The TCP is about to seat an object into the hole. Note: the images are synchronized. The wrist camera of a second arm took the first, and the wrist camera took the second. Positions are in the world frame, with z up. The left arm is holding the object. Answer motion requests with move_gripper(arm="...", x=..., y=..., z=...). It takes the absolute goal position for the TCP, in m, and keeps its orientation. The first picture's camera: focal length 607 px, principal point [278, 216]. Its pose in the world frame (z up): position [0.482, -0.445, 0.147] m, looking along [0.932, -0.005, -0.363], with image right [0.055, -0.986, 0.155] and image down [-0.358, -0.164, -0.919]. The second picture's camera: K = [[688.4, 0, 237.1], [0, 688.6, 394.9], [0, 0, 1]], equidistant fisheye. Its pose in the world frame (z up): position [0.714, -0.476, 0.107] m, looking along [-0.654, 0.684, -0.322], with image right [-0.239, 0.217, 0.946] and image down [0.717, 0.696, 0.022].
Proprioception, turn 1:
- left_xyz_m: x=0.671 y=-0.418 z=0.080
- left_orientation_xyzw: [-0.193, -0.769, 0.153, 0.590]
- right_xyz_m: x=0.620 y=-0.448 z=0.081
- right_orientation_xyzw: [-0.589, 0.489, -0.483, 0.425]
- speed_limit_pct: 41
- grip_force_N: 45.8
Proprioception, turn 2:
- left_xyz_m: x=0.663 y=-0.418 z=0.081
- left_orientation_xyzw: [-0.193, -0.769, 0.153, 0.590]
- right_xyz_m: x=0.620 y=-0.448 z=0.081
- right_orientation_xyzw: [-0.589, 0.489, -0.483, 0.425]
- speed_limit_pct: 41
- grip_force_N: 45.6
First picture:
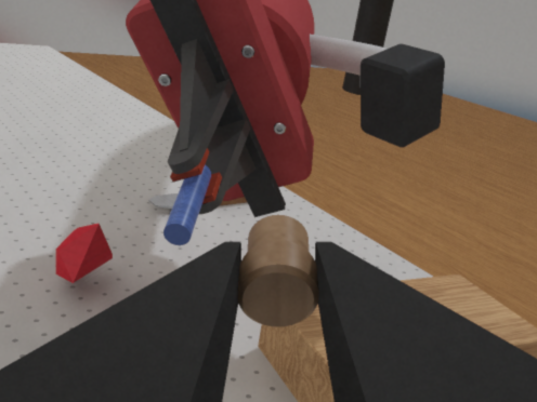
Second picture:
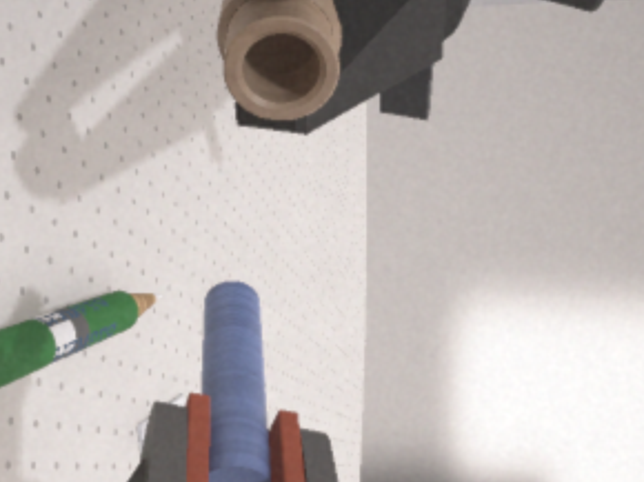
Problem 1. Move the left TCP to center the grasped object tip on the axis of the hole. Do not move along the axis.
move_gripper(arm="left", x=0.663, y=-0.445, z=0.094)
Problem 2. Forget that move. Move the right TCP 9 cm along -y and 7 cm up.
move_gripper(arm="right", x=0.620, y=-0.538, z=0.151)
